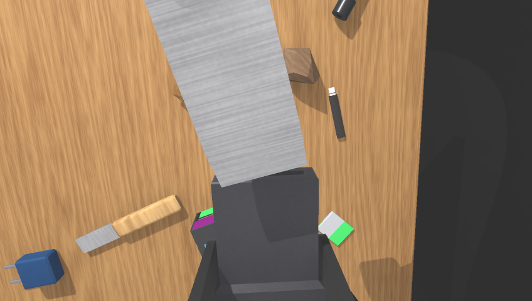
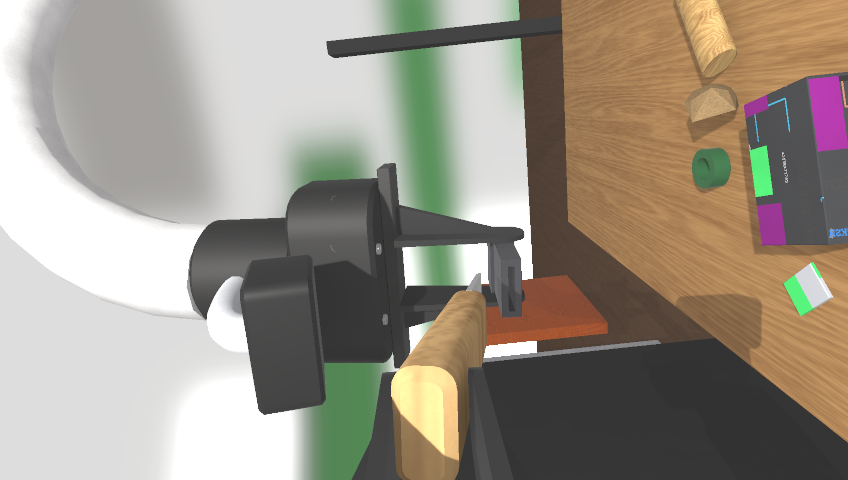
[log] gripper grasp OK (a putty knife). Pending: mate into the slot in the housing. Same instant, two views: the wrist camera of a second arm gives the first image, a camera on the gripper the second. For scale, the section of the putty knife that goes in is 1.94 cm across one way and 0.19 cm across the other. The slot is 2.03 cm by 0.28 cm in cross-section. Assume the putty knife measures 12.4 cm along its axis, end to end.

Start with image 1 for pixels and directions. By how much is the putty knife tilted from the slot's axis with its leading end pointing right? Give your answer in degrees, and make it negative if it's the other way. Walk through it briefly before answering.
Leading end at [264, 175]
30 mm back along its center line: [215, 25]
If it were straight, that would be at [257, 20]
The difference has a component of 39.8 px left
At about 5.71 px/mm, that's 39.8 / 5.71 = 7.0 mm
Its tail end leans asin(7.0 / 30) = 13° that way, so its leading end points right
Answer: +13
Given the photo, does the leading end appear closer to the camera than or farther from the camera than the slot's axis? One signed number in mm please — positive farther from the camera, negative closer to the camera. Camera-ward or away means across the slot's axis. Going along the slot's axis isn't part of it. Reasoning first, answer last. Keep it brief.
Image 1: leading end at [264, 175], slot at [264, 174]
Image 2: leading end at [480, 294], slot at [511, 289]
Let g be the gap along the axis, d the offset away from image 1's camera, and s the offset to the right in image 1
s ≈ -0.1 mm
In image 1 it looks -0.2 mm out along the axis: 0.94 g + 0.34 d = -0.2
In image 2 it looks -12.8 mm across the axis (right is positive): 0.95 d - 0.31 s = -12.8
Solving: g = 4.7 mm, d = -13.5 mm
Answer: -13.5
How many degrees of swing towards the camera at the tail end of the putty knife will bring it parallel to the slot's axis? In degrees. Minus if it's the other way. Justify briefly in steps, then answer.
If it were straight, the putty knife would be seen about 70° from end-on
It's seen about 62° from end-on
Its tail end leans 70 - 62 = 8° closer to the camera, so its leading end points farther from the camera
Answer: -8
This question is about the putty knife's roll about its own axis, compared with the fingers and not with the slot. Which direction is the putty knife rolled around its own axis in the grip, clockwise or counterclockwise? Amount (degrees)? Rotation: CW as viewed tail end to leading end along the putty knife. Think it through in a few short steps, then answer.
Across its leading end, its midline runs from [221, 186] to [307, 164]
Square in the fingers, that would run from [221, 186] to [306, 163]
So it's rolled about 2° clockwise
Answer: 2 deg clockwise
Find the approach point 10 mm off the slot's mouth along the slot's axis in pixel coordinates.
[262, 135]
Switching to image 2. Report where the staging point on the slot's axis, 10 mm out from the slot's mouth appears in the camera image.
[515, 298]
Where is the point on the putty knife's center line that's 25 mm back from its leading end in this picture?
[475, 307]
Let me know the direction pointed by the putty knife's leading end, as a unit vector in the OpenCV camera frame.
[0.18, -0.04, 0.98]
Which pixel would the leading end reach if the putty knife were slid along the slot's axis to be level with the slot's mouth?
[479, 290]
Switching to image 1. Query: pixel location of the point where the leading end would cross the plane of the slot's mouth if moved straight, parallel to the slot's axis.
[264, 196]
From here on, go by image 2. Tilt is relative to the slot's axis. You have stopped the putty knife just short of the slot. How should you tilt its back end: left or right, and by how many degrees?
Right, 5°
